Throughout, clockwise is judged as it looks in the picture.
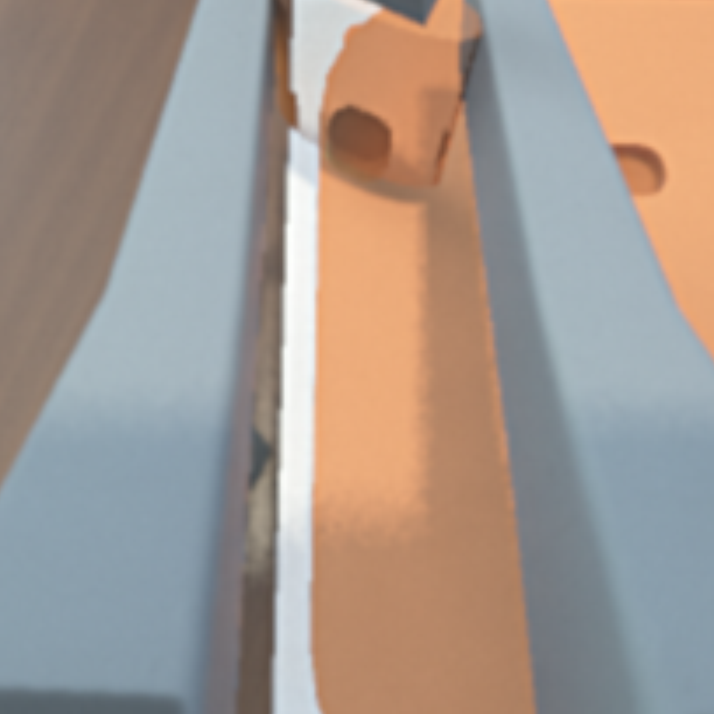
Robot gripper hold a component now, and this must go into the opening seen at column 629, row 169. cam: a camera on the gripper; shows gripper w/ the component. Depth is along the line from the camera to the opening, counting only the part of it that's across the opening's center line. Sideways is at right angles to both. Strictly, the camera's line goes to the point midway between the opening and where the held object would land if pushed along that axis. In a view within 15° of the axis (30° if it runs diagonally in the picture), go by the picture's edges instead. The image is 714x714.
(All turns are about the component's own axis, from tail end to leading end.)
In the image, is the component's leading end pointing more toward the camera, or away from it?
Away
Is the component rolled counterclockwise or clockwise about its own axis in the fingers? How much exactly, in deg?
25° clockwise
